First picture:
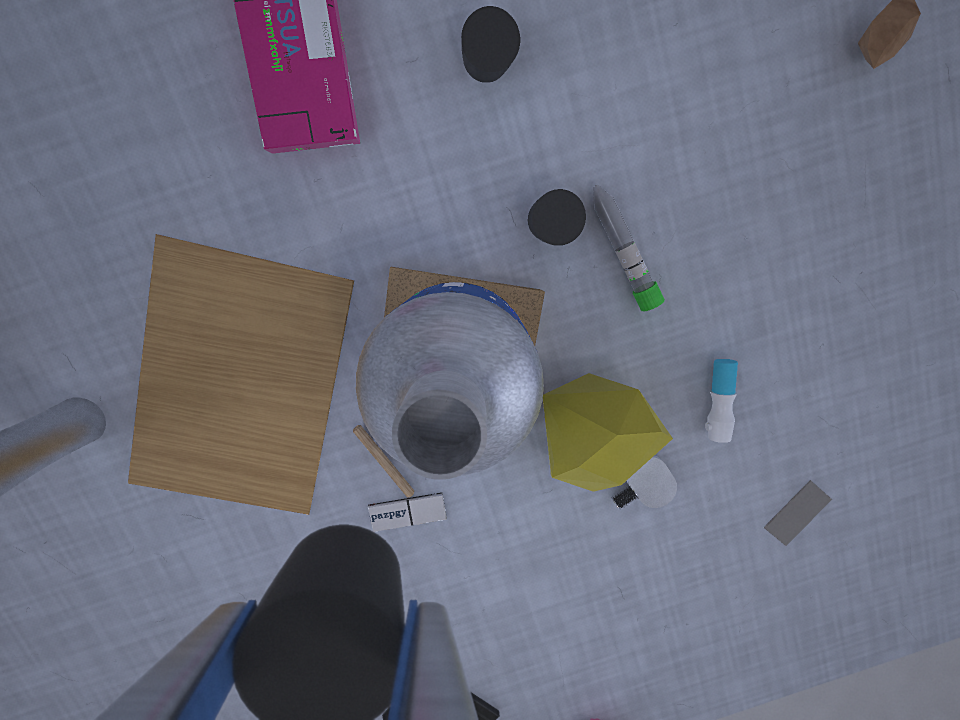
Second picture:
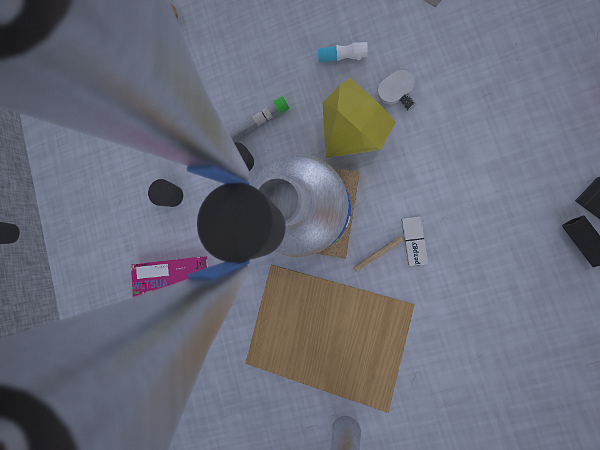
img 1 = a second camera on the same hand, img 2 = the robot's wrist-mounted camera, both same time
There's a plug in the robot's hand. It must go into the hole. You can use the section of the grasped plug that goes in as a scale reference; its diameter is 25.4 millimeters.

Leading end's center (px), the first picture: (343, 576)
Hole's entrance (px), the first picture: (439, 435)
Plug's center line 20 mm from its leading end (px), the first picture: (325, 648)
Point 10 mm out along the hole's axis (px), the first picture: (436, 447)
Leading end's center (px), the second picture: (258, 228)
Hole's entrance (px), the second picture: (276, 200)
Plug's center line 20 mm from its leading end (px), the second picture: (238, 222)
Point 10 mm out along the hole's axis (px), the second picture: (272, 199)
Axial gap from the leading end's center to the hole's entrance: 59.2 mm
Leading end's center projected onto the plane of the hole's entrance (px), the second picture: (290, 226)
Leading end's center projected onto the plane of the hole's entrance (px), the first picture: (391, 459)

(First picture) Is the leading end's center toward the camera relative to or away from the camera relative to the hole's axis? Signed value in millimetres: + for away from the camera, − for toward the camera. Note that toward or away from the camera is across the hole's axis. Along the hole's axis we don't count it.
12.3

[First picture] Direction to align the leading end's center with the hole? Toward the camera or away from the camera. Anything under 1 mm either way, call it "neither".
Toward

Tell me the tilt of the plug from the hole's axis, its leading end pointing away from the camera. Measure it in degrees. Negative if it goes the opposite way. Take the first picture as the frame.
3

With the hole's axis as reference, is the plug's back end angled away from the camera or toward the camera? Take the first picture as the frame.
Toward

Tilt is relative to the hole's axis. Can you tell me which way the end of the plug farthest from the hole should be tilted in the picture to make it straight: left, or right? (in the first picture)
Left

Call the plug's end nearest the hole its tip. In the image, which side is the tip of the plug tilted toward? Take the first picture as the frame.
Left
